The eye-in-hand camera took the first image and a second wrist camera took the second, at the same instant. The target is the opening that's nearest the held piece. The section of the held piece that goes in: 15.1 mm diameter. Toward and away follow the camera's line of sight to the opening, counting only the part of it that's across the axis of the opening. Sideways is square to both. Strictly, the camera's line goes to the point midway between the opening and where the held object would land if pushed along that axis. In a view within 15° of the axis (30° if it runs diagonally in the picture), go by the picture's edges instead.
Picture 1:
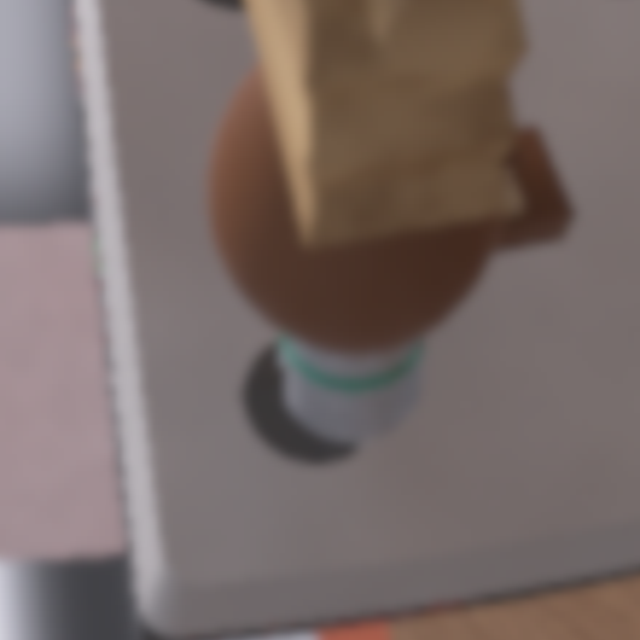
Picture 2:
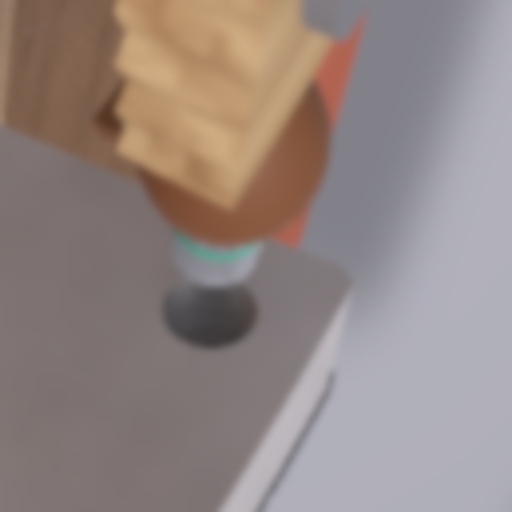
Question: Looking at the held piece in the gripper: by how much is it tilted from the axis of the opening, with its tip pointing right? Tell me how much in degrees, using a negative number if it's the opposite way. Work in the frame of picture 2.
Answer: -2

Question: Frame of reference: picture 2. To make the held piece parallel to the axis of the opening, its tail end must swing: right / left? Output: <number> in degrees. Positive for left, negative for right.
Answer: 2

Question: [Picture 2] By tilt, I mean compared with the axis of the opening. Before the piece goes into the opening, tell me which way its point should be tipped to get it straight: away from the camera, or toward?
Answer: Toward

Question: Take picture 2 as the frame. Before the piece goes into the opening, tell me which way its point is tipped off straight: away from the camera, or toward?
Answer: Away

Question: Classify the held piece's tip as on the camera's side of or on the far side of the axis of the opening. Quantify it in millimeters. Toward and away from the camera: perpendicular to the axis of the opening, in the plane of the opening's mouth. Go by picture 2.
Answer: Far side, 4 mm
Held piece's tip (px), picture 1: (352, 387)
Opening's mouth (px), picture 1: (313, 397)
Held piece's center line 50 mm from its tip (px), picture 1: (356, 66)
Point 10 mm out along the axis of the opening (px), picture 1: (329, 366)
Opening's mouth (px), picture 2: (209, 310)
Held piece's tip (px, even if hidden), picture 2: (214, 248)
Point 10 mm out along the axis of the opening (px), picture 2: (212, 274)
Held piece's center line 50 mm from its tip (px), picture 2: (244, 74)
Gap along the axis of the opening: 12 mm
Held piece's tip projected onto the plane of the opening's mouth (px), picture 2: (211, 293)
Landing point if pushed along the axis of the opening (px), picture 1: (331, 423)
